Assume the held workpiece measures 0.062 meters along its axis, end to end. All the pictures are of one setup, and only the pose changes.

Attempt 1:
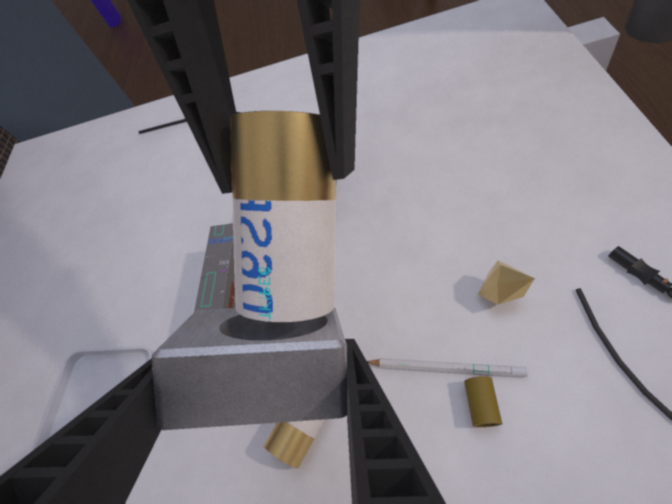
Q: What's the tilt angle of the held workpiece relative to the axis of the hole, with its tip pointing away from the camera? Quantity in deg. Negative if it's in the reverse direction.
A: 3

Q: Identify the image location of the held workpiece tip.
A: (285, 306)

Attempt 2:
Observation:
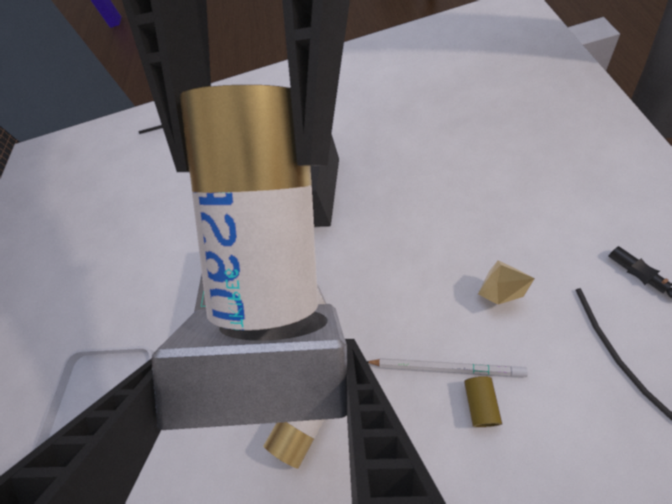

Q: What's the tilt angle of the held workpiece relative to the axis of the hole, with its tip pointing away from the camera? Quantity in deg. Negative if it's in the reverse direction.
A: 5

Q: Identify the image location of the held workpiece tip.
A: (263, 308)

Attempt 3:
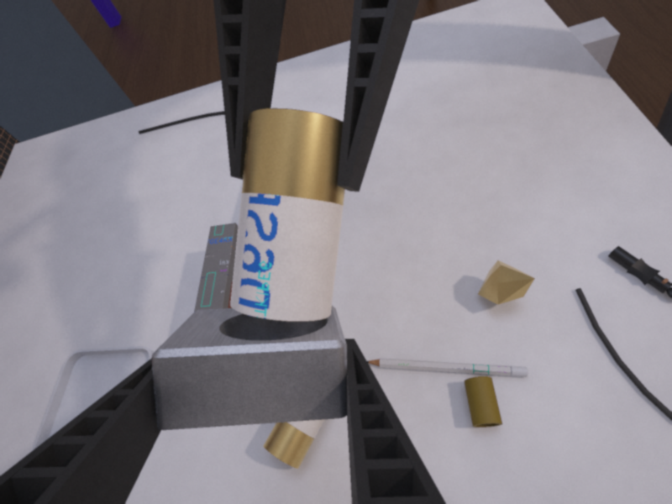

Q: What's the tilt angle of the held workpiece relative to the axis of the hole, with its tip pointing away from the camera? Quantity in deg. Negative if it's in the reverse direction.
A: -2

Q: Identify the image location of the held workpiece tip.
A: (281, 309)

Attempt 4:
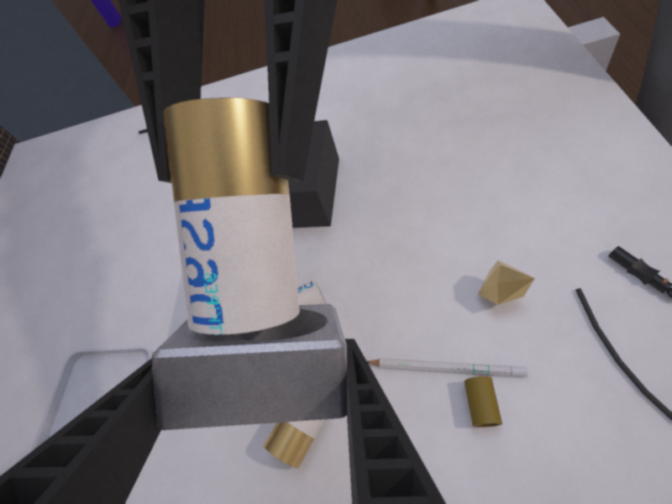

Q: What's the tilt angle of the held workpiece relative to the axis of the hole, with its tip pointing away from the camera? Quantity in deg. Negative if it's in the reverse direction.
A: -1

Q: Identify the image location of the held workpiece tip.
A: (245, 318)

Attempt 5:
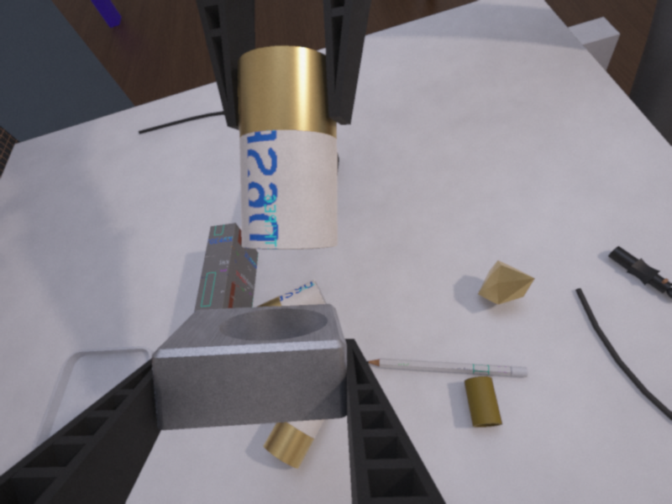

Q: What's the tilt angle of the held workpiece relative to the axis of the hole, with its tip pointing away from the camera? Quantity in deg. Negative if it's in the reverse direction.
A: -2

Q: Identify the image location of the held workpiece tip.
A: (290, 246)

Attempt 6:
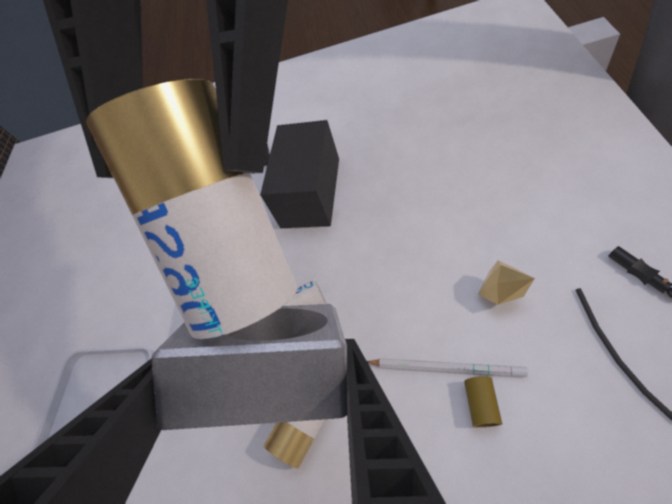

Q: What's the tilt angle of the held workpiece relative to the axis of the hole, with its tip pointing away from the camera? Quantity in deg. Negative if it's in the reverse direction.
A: 3

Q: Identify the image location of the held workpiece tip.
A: (245, 309)

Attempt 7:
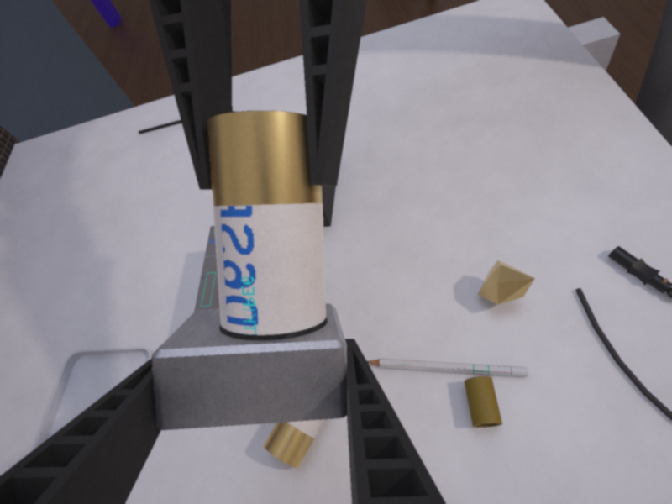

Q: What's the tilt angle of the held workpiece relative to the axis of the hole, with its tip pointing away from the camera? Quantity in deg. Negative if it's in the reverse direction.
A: 0

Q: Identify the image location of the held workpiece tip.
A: (274, 318)
